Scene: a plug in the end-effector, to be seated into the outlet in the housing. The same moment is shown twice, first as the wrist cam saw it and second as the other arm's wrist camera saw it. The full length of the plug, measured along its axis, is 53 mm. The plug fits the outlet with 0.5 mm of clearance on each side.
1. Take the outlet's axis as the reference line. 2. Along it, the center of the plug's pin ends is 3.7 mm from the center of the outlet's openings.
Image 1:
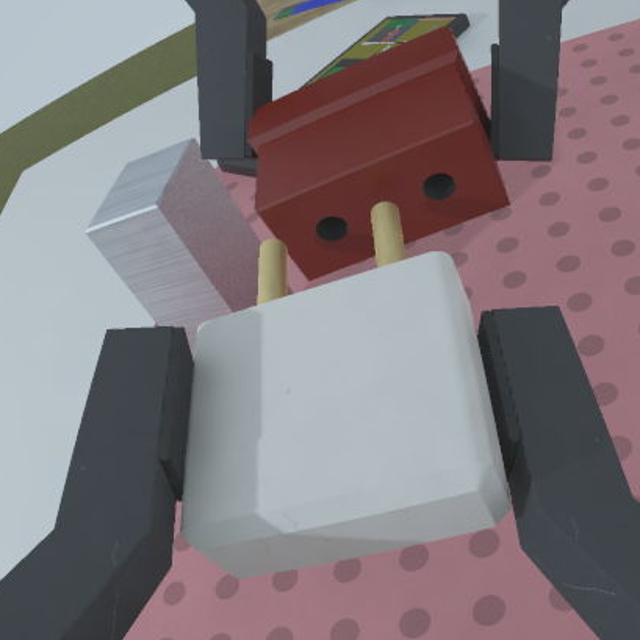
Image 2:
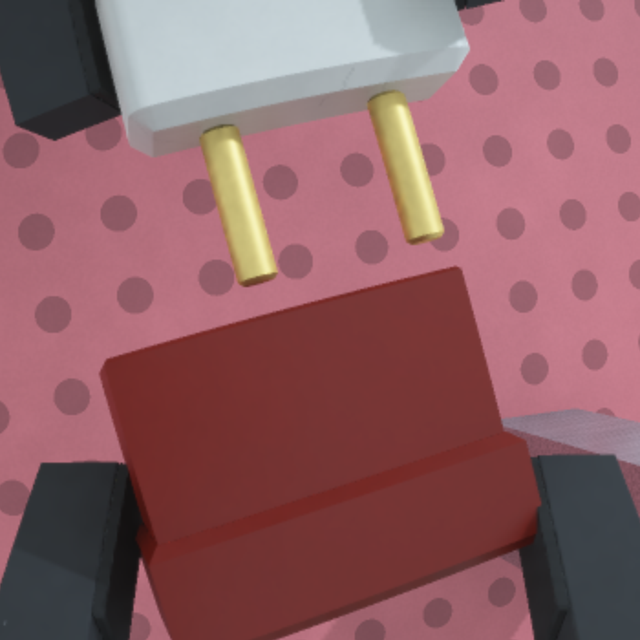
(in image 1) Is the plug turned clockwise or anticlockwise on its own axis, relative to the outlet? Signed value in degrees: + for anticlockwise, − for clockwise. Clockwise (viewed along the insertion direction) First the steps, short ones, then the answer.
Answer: Across its tip, its midline runs from (261, 250) to (397, 206)
Matched to the outlet, that would run from (264, 254) to (395, 202)
So it's rolled about 5° clockwise
So: -5
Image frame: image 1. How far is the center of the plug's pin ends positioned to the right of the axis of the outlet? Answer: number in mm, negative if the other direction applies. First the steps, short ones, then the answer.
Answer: Tip at (327, 228), outlet at (384, 208)
Gap along the axis ≈ 3.7 mm
Pushed straight in, it lands at (327, 213)
Its miss has a component of 57.9 px to the left
Scale that way ≈ 6.2 px/mm
Offset = 57.9 / 6.2 = 9.3 mm
So: -9.3
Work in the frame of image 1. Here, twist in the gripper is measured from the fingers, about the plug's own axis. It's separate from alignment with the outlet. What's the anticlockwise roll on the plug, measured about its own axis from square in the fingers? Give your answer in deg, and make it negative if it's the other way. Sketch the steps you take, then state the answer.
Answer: Across its tip, its midline runs from (261, 250) to (397, 206)
Square in the fingers, that would run from (254, 232) to (401, 225)
So it's rolled about 20° anticlockwise
So: 20
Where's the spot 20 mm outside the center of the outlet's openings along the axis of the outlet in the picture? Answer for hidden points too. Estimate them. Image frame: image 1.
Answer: (397, 297)
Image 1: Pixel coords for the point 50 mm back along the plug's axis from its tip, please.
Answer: (343, 517)
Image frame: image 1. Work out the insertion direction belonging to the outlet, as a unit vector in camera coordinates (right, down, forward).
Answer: [-0.06, -0.74, 0.67]
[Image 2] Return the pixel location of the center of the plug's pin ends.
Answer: (344, 260)
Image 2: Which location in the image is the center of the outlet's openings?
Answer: (270, 317)
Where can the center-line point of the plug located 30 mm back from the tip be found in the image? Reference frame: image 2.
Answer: (273, 8)
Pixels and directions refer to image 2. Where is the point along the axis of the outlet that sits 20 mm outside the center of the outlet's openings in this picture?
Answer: (222, 143)
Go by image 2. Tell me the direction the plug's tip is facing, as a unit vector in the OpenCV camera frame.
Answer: [0.26, 0.96, 0.13]
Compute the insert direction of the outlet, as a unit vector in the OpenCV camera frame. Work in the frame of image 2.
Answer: [0.26, 0.95, 0.14]
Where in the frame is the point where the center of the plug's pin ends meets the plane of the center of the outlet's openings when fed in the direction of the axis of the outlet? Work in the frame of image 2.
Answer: (353, 293)
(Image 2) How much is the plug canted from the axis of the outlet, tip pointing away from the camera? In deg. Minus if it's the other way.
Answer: 0
